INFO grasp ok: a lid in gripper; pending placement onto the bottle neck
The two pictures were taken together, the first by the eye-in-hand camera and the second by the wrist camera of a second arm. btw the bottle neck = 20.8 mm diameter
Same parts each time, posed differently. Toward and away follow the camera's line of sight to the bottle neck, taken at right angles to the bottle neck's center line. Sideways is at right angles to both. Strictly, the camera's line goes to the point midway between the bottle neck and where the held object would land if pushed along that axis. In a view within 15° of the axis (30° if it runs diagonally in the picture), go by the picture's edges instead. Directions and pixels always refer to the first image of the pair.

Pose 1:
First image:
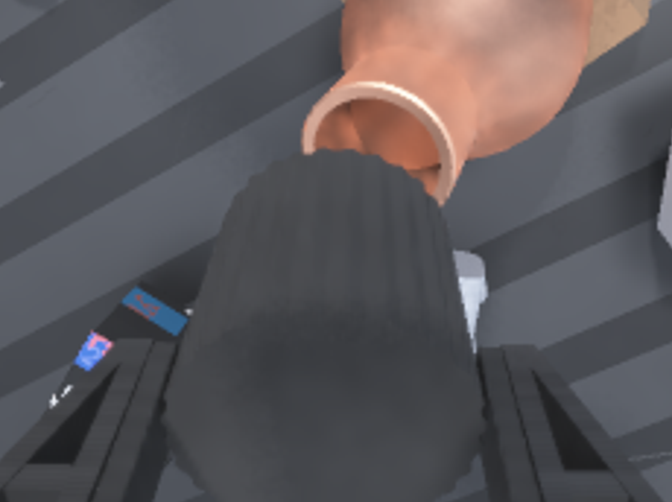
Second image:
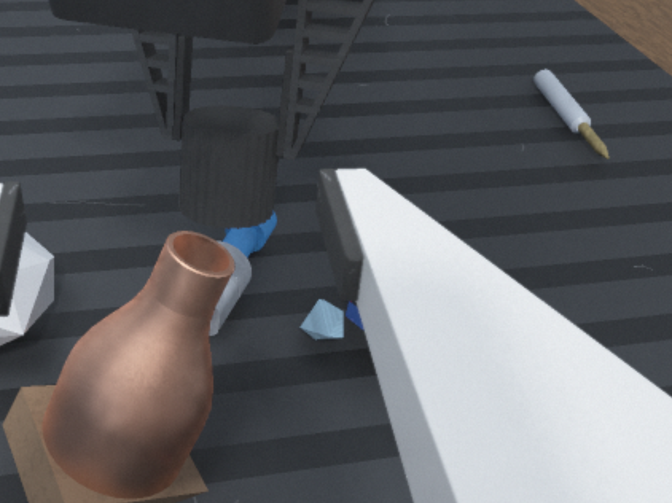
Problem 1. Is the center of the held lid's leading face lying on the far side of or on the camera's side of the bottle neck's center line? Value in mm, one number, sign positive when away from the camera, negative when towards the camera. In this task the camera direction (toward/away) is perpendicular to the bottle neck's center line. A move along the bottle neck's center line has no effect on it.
4.6

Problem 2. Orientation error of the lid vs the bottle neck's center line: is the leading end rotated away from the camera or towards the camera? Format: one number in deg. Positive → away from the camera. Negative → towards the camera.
10

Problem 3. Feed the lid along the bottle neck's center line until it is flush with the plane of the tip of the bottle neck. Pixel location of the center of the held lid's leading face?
[371, 193]

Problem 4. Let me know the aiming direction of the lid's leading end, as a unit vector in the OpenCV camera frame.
[-0.01, -0.50, 0.86]

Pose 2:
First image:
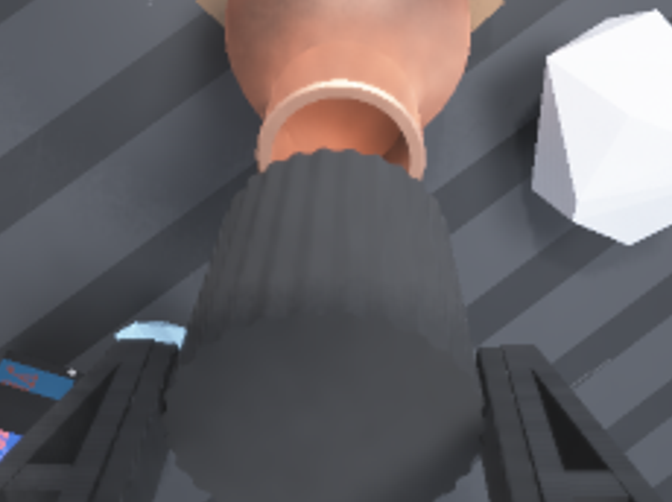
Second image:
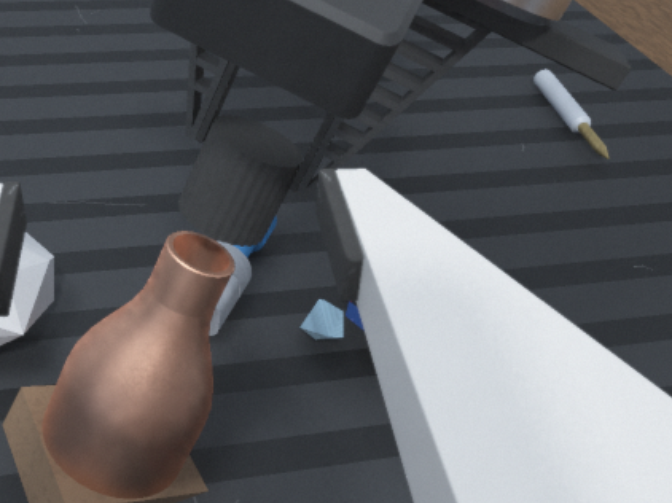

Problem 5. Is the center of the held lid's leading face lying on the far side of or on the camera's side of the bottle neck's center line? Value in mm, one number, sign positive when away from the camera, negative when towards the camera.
6.4

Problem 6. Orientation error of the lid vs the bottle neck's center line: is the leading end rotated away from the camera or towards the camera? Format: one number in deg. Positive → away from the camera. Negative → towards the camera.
0

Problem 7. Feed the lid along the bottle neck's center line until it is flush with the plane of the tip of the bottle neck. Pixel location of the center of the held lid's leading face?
[338, 206]

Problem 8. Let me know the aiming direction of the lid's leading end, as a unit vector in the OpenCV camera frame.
[-0.01, -0.50, 0.86]

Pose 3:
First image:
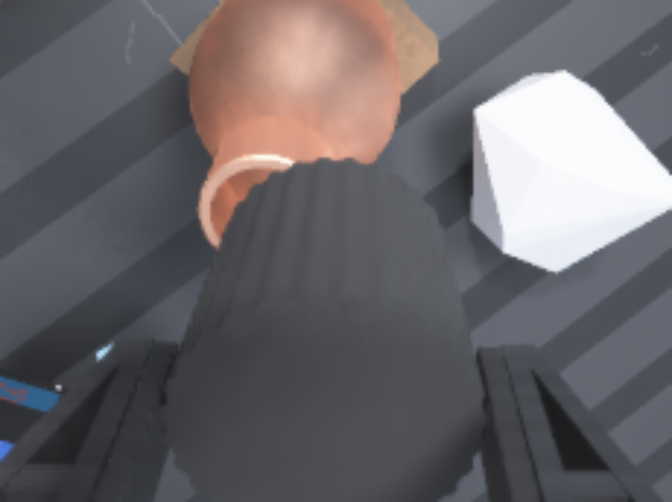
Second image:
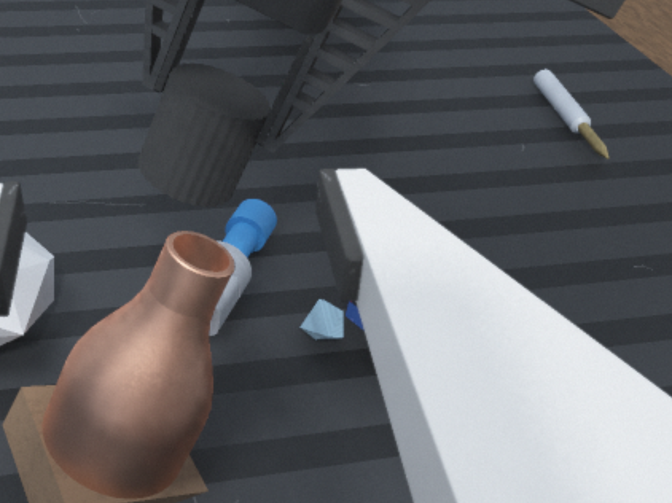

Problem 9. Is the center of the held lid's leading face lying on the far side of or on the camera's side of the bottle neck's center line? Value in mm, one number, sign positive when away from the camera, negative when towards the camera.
-10.0

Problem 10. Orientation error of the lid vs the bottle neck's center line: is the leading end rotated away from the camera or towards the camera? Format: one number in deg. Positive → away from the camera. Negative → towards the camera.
4

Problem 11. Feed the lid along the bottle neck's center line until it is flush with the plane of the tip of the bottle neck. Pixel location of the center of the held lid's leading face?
[340, 170]

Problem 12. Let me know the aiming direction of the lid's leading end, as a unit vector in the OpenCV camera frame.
[-0.01, -0.43, 0.90]

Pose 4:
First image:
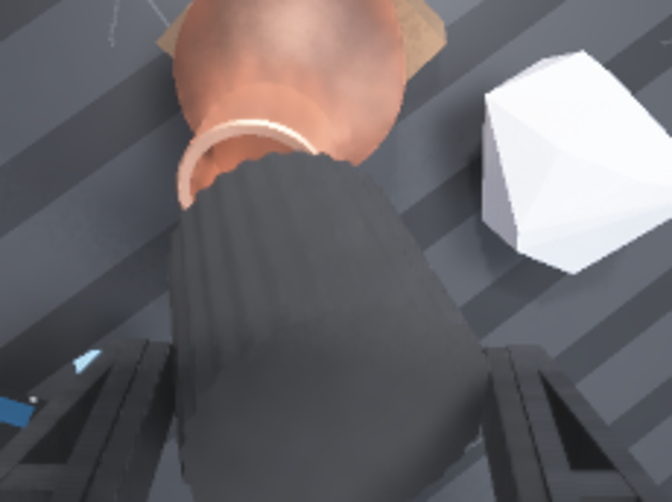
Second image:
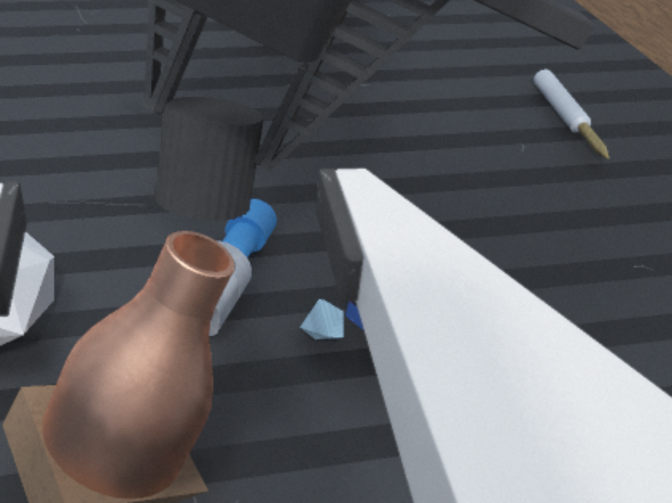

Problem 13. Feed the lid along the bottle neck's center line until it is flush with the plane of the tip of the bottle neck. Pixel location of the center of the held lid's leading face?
[298, 195]

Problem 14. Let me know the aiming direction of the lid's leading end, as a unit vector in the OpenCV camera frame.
[-0.29, -0.48, 0.83]

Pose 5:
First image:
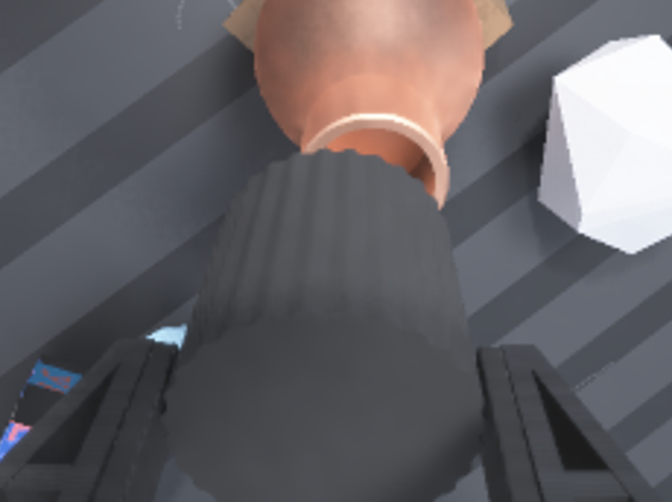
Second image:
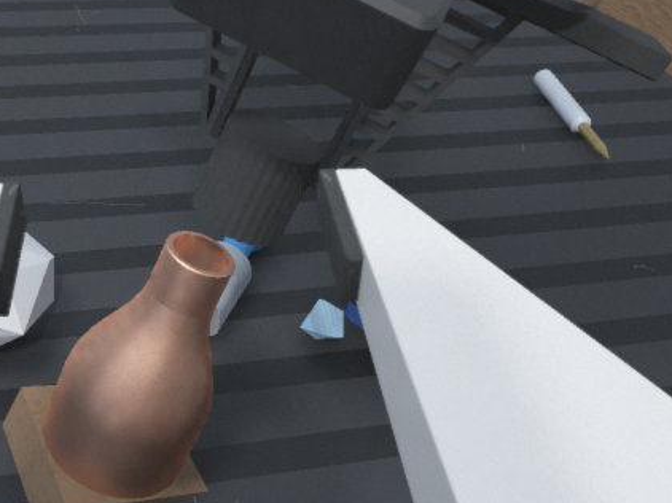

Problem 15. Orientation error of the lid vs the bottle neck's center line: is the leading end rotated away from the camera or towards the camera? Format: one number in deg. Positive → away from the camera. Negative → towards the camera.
0

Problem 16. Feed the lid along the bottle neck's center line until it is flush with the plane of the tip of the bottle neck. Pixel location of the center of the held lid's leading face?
[339, 184]

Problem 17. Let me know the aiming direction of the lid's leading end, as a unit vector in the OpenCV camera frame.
[-0.01, -0.50, 0.87]

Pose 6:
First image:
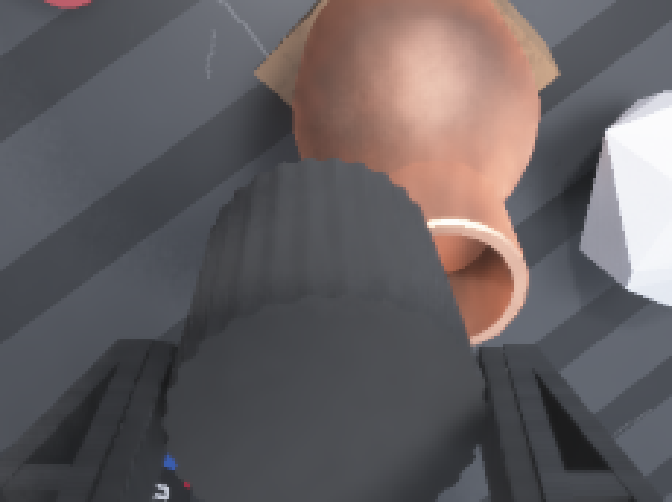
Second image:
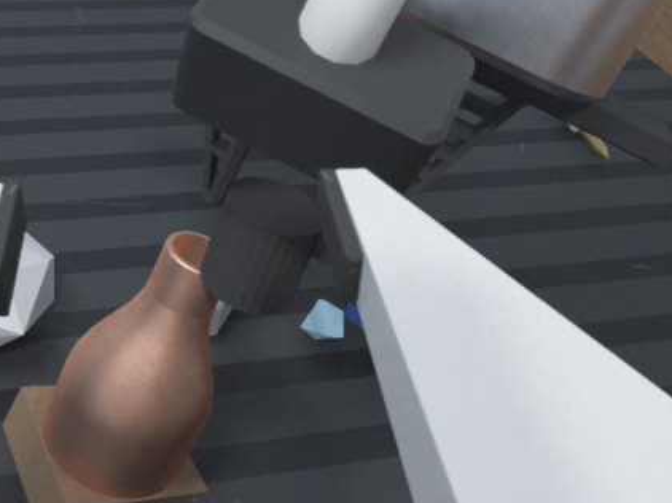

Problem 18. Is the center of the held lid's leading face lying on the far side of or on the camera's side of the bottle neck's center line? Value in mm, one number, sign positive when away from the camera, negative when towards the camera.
-6.8

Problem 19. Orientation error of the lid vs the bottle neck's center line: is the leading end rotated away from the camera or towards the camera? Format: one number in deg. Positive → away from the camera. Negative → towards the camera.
5

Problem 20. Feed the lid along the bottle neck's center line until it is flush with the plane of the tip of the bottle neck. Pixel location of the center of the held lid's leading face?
[322, 252]

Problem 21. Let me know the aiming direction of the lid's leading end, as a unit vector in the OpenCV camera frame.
[-0.09, -0.42, 0.90]
